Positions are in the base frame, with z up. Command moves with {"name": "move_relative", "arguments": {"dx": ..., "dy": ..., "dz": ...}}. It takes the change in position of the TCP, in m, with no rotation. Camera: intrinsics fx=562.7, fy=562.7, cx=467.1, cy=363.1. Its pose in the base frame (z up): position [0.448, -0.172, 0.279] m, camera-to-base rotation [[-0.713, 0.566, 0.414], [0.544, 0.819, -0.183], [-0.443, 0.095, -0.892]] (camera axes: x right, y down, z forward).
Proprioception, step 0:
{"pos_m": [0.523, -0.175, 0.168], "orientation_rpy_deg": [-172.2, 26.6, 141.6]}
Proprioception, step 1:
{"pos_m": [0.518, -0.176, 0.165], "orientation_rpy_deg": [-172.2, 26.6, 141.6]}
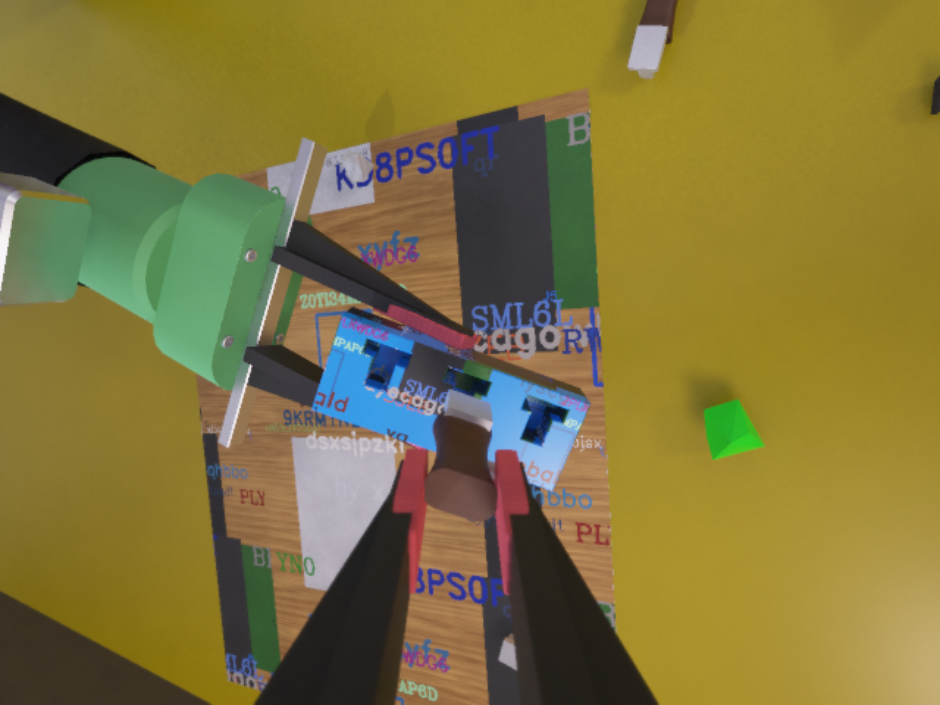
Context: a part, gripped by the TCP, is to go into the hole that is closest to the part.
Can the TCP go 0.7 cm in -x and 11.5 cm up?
{"name": "move_relative", "arguments": {"dx": -0.007, "dy": 0.000, "dz": 0.115}}
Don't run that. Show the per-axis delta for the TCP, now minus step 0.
[-0.005, -0.001, -0.003]
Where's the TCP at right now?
[0.518, -0.176, 0.165]
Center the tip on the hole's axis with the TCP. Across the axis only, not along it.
{"name": "move_relative", "arguments": {"dx": -0.002, "dy": -0.002, "dz": 0.000}}
